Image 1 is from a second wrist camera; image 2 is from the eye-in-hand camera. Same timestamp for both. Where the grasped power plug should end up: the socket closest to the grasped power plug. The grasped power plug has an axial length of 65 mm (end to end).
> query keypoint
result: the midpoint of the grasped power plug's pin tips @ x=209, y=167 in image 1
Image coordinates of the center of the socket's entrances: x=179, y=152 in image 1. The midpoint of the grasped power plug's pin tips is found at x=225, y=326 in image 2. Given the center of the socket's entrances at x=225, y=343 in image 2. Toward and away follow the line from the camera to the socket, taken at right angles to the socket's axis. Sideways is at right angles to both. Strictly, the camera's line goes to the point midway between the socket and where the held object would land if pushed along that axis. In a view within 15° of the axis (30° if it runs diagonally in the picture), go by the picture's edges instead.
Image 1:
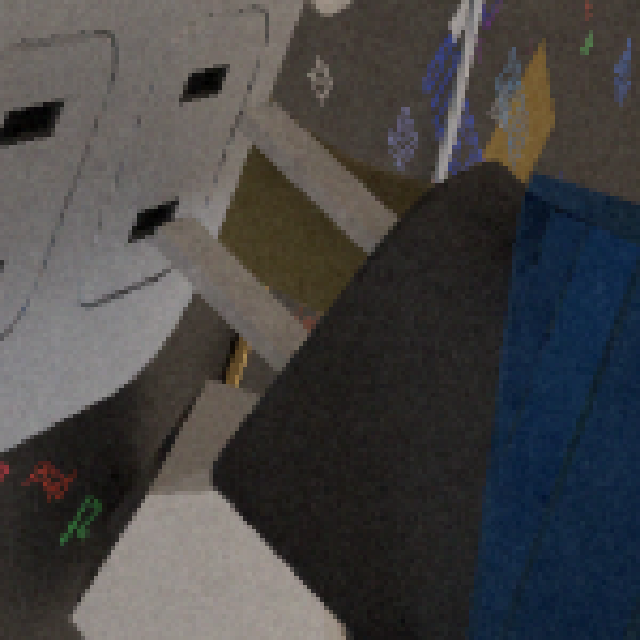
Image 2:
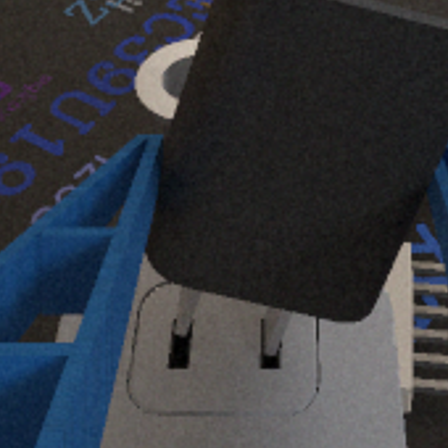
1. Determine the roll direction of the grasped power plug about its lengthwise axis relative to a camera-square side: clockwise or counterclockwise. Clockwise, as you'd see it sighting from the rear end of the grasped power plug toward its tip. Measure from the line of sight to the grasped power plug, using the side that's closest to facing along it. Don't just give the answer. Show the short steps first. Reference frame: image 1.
Across its tip, its midline runs from x=162, y=230 to x=257, y=104
Square to the camera, that would run from x=150, y=231 to x=267, y=105
So it's rolled about 24° counterclockwise
Answer: Counterclockwise
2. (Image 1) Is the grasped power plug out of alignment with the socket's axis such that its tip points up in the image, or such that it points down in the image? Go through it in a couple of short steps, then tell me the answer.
Tip at x=209, y=167
30 mm back along its center line: x=466, y=420
If it were straight, that would be at x=519, y=325
The difference has a component of 110.3 px down in the image
At about 13.16 px/mm, that's 110.3 / 13.16 = 8.4 mm
Its rear end leans asin(8.4 / 30) = 16° that way, so its tip points up in the image
Answer: Up
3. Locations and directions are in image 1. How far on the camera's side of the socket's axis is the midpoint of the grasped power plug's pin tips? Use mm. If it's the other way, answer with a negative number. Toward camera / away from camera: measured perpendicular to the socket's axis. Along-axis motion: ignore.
0.0
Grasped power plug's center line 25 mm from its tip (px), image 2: x=277, y=193
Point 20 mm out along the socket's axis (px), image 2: x=223, y=234
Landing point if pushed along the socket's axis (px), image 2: x=226, y=343
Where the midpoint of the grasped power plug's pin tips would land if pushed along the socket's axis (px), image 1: x=179, y=152
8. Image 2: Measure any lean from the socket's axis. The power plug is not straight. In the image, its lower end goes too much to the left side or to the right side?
left
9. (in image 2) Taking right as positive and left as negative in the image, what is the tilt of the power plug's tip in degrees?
-17°
